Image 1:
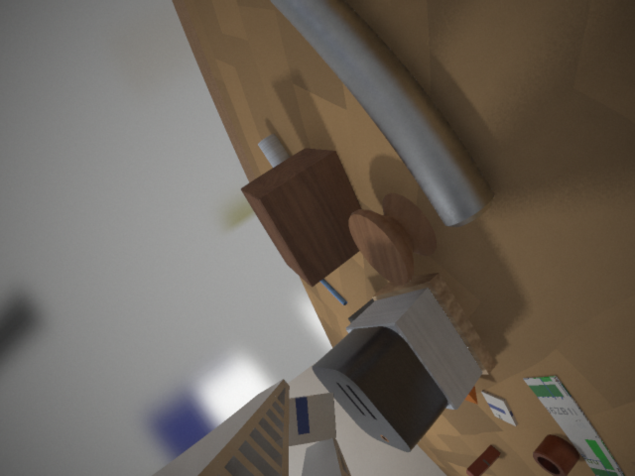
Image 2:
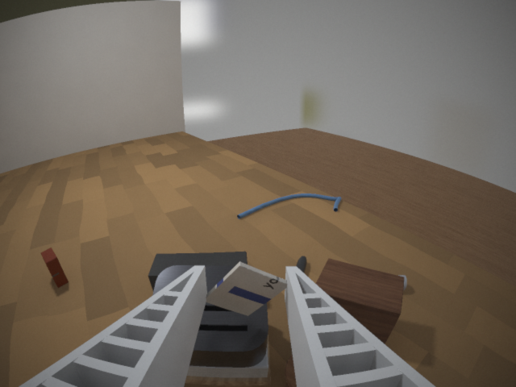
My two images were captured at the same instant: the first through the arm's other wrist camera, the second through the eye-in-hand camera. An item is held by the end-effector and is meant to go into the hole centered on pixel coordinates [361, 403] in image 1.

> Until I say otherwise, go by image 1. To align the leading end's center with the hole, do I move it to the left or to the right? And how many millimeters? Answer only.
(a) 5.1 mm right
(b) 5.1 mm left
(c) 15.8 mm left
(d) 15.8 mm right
a

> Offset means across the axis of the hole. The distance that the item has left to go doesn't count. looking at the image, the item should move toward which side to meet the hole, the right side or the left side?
the right side

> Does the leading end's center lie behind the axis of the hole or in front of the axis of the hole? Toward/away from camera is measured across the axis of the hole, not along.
behind

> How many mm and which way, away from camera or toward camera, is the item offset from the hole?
3.3 mm away from the camera.

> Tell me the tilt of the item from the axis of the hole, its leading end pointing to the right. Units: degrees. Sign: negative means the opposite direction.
31

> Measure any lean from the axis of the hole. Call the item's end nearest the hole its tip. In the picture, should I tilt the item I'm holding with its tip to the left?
Yes

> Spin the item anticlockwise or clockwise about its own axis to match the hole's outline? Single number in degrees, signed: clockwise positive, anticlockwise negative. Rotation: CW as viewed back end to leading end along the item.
-2

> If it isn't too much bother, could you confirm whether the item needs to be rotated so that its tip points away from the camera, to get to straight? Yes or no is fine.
No

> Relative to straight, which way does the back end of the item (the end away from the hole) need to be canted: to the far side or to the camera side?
Far side
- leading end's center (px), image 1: [334, 415]
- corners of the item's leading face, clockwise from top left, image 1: [332, 392], [333, 392], [336, 437], [335, 436]
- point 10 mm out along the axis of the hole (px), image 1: [347, 417]
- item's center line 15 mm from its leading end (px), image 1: [305, 420]
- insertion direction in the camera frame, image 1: [0.72, -0.51, 0.47]
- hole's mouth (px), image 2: [222, 327]
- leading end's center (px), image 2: [226, 307]
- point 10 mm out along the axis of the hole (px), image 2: [220, 319]
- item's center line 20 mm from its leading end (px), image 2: [249, 288]
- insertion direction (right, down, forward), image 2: [0.00, 0.79, 0.62]
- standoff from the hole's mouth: 13.3 mm
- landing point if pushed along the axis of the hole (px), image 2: [228, 318]
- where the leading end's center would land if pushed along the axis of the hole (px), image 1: [353, 397]

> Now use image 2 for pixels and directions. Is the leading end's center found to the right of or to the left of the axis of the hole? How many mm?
right, 4.3 mm

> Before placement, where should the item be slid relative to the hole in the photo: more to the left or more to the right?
It should be slid more to the left.
